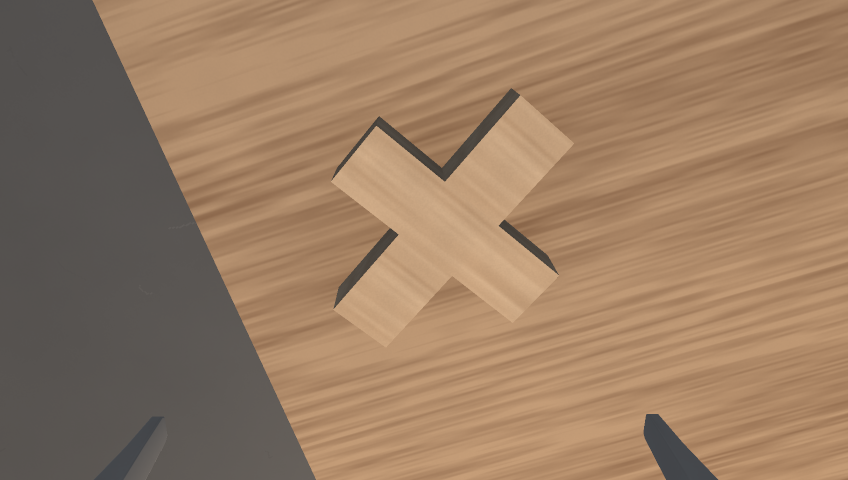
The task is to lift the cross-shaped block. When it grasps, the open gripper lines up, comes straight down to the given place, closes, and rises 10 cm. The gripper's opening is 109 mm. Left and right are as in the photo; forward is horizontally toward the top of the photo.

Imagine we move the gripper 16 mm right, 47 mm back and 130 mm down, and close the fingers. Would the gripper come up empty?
Yes.

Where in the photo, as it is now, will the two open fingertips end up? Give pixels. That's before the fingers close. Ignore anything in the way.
(320, 333) and (565, 333)

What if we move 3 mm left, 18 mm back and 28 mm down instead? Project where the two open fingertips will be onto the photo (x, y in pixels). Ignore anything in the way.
(200, 417) and (593, 415)
